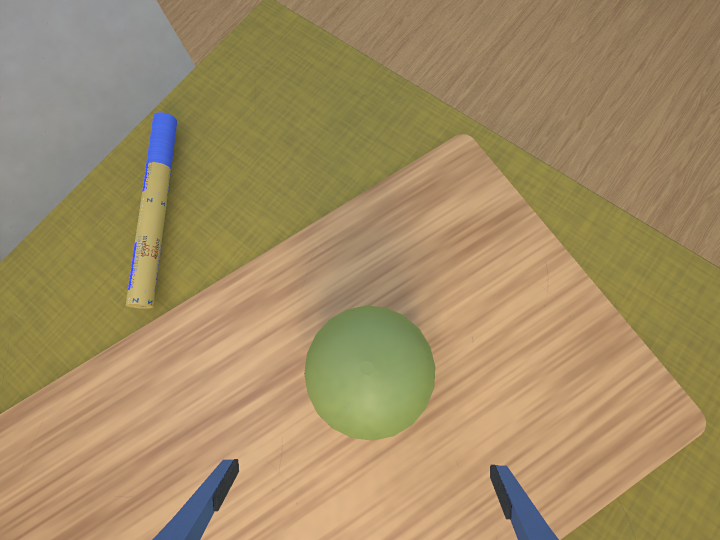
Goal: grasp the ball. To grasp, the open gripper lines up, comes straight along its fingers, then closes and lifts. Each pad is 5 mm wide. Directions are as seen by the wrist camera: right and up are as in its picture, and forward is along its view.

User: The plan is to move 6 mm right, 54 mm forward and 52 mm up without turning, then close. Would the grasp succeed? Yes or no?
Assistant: No
